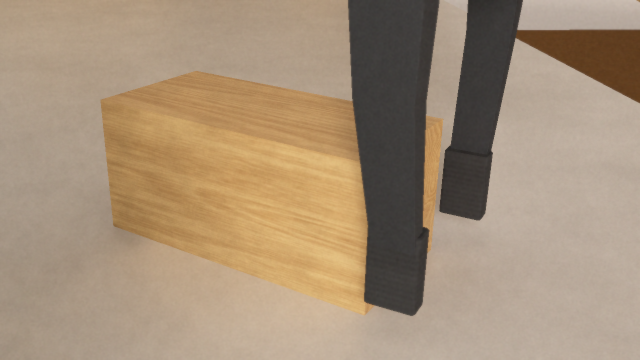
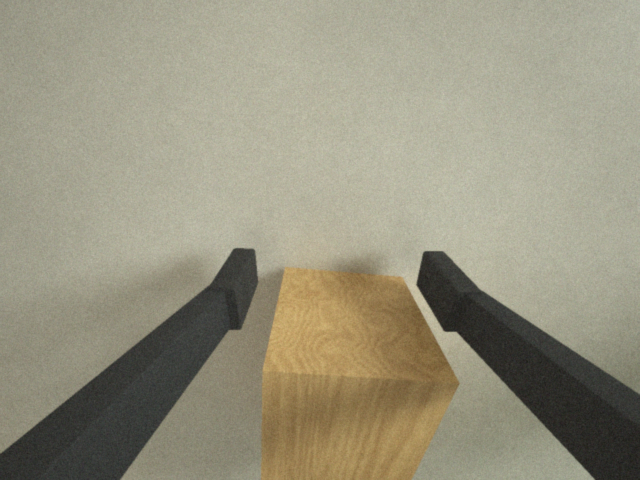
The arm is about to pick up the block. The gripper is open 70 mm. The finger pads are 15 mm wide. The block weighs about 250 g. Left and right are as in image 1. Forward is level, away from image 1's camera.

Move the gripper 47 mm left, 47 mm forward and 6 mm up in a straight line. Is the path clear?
No.
